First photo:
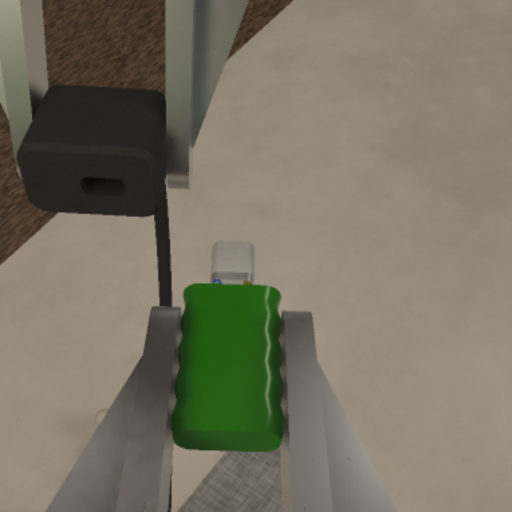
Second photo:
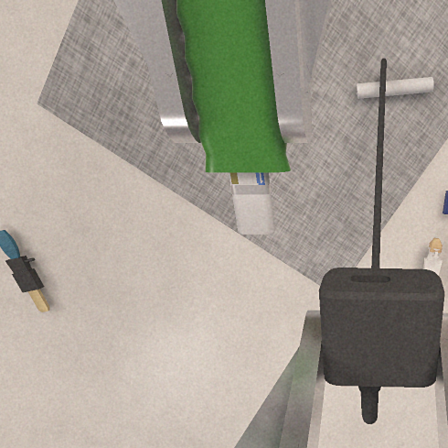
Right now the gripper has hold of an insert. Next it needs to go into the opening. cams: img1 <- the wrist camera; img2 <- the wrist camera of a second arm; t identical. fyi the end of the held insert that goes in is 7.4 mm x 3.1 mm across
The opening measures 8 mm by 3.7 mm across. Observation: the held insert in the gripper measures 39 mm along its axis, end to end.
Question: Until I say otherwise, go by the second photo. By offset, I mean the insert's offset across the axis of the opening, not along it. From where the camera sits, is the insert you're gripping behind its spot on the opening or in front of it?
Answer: Behind
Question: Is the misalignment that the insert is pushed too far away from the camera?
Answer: Yes
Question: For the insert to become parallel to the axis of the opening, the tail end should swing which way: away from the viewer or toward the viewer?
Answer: Toward
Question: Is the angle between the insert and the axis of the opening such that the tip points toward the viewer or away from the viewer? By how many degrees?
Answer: Toward, 3°
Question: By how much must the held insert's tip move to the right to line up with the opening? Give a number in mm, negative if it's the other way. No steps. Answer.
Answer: 22.1
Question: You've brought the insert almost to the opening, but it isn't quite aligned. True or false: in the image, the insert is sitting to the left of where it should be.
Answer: True
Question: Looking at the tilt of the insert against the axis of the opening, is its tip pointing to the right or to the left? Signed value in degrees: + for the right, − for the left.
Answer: 1
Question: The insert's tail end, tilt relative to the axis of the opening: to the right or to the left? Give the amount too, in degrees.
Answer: Left, 1°
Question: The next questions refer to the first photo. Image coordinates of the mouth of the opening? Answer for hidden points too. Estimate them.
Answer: (103, 186)
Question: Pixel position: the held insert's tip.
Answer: (233, 247)
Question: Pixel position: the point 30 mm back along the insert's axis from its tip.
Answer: (229, 388)
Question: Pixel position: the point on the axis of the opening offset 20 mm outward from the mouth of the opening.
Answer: (80, 262)
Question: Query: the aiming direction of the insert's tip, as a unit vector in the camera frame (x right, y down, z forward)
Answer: [0.02, -0.79, 0.62]
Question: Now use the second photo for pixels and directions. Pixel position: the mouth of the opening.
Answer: (370, 278)
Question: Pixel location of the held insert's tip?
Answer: (257, 232)
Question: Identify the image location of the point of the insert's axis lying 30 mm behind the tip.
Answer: (233, 57)
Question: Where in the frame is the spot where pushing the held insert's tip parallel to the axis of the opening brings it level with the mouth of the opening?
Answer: (261, 265)
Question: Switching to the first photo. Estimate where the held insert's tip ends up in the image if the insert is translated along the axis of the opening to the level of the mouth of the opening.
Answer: (235, 222)
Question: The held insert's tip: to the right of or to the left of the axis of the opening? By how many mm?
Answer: Right, 24.2 mm
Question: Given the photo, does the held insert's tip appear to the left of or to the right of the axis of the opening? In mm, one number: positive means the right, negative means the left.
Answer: 24.2
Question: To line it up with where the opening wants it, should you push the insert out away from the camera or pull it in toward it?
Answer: Pull in
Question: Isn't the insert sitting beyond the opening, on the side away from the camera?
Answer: Yes
